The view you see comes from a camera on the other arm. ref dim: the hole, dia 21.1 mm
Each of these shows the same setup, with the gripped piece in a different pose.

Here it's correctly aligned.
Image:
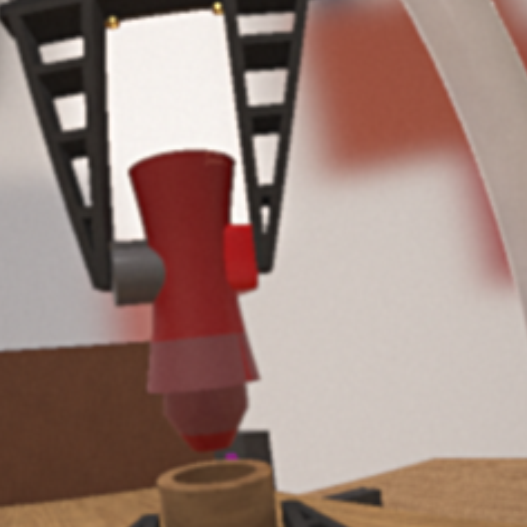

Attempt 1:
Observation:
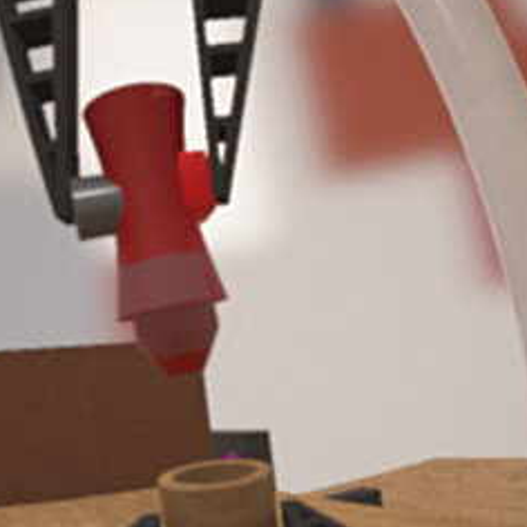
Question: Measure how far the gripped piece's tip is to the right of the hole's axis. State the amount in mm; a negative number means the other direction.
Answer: -4.0

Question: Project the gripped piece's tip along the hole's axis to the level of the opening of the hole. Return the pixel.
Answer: (198, 475)

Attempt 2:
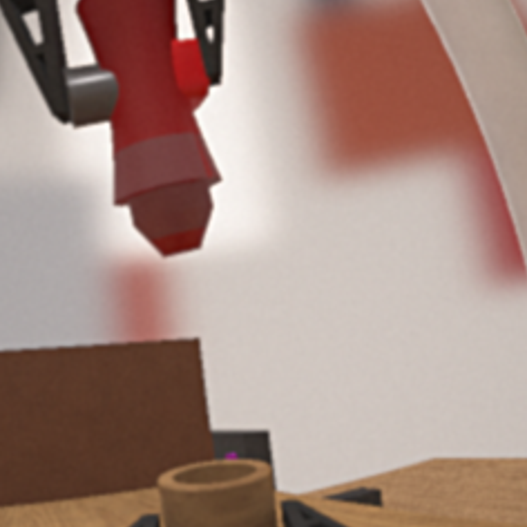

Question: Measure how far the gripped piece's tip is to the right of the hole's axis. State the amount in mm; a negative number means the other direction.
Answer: -1.9

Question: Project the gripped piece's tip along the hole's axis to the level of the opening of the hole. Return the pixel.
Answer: (206, 474)
